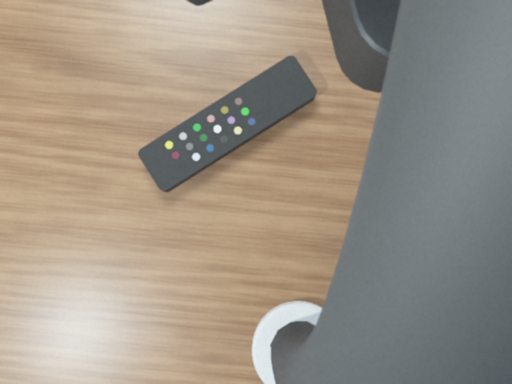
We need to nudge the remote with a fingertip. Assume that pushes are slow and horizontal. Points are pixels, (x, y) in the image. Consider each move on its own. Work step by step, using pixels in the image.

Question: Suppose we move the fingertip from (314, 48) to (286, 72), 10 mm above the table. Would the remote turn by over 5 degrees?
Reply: Center of mass: (228, 124)
Looking along the push, its line passes 1 mm right of the center of mass.
That leaves almost no lever to turn it.
Answer: No.

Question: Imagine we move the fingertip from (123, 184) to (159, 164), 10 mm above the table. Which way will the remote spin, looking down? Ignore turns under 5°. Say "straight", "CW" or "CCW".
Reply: Center of mass: (228, 124)
Looking along the push, its line passes 1 mm right of the center of mass.
That leaves almost no lever to turn it.
Answer: straight

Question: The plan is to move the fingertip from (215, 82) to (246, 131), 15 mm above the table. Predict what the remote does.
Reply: Center of mass: (228, 124)
Looking along the push, its line passes 11 mm left of the center of mass.
Pushing on the left turns it clockwise.
Answer: It slides, and turns clockwise by about 25° (seen from above).
